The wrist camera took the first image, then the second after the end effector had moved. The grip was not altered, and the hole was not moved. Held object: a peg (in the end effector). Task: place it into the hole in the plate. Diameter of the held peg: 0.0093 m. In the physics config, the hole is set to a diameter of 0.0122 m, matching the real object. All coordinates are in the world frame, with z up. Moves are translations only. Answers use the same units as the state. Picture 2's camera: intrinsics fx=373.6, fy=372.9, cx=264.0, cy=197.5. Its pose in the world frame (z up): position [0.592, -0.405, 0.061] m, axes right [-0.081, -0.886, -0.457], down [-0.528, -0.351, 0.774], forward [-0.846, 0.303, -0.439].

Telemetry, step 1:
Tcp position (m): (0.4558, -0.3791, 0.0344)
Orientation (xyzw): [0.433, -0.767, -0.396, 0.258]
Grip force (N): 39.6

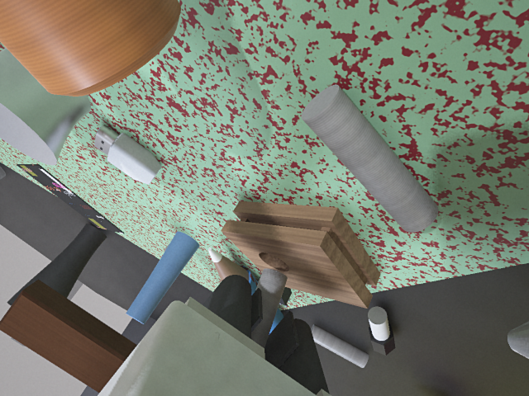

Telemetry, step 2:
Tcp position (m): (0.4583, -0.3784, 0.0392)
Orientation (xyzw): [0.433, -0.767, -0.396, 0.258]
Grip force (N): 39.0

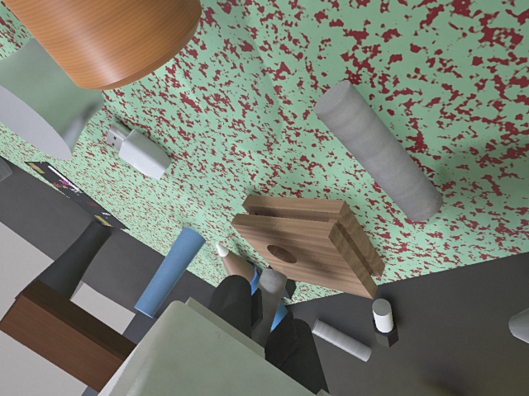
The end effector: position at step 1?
(0.4558, -0.3791, 0.0344)
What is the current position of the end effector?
(0.4583, -0.3784, 0.0392)
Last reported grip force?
39.0 N
